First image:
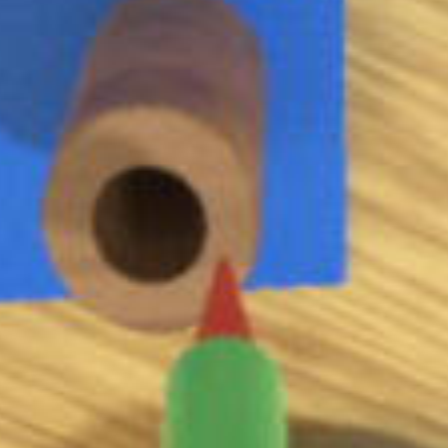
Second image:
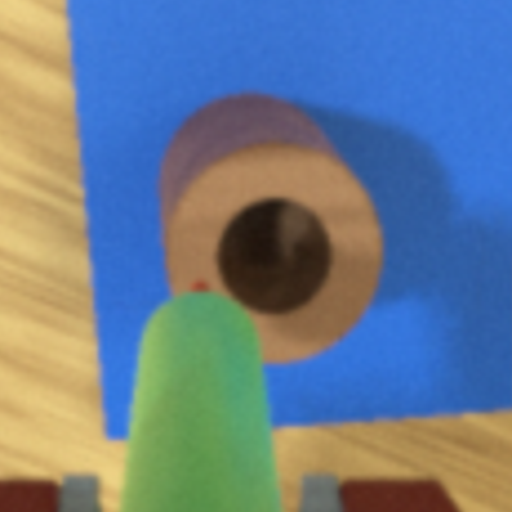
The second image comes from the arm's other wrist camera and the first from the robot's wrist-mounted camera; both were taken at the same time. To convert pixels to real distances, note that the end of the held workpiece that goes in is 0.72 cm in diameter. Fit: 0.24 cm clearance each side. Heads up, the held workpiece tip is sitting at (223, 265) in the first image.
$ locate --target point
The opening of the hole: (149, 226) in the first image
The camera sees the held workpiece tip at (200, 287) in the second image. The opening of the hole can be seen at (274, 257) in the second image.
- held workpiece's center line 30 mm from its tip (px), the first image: (223, 416)
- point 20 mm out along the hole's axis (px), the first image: (134, 309)
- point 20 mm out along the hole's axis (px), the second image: (290, 300)
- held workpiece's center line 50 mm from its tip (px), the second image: (200, 432)
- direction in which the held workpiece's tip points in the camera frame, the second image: [0.00, -0.41, 0.91]
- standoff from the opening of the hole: 11.3 mm
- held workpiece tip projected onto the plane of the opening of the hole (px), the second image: (196, 264)
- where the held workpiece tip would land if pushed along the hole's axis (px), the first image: (228, 221)

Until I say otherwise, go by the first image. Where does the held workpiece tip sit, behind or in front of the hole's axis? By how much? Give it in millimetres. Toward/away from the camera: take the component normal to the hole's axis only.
in front, 1.9 mm

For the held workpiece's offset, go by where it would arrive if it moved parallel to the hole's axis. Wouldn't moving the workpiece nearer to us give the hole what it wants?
No

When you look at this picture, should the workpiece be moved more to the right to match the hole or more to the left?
left

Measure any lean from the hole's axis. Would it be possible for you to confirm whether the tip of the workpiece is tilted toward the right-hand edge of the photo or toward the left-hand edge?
It is tilted toward the left-hand edge.

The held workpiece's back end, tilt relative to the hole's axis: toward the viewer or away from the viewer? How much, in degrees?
0°
